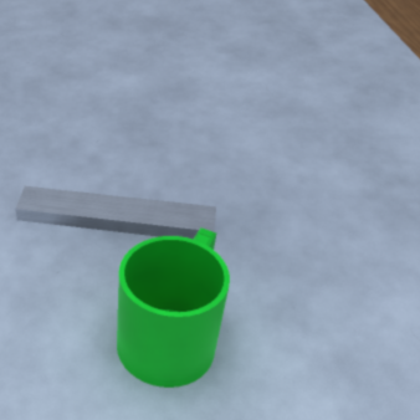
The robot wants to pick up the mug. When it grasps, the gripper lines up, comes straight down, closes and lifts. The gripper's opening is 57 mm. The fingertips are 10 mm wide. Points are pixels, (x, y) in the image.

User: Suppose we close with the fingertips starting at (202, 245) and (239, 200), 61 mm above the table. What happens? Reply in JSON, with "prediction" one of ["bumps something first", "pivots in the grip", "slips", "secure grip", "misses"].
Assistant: {"prediction": "bumps something first"}
